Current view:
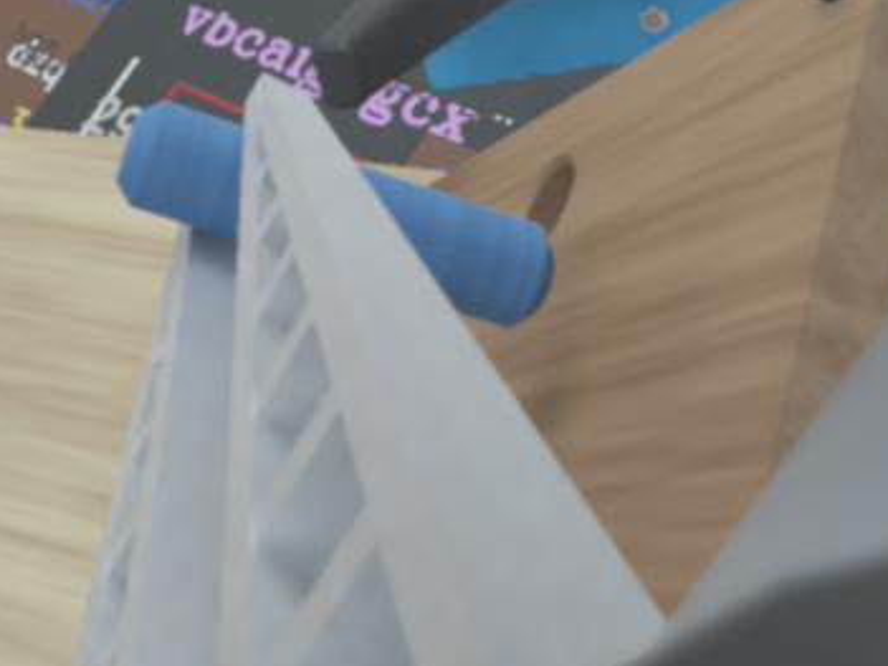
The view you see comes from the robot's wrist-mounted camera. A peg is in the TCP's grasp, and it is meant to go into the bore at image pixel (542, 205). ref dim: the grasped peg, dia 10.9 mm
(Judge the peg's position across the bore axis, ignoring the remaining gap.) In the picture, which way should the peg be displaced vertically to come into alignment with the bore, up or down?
Up

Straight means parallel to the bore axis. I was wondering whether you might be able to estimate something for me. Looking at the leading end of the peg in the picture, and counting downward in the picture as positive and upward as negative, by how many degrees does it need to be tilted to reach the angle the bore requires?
+8°

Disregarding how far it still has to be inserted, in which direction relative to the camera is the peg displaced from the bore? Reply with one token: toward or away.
toward
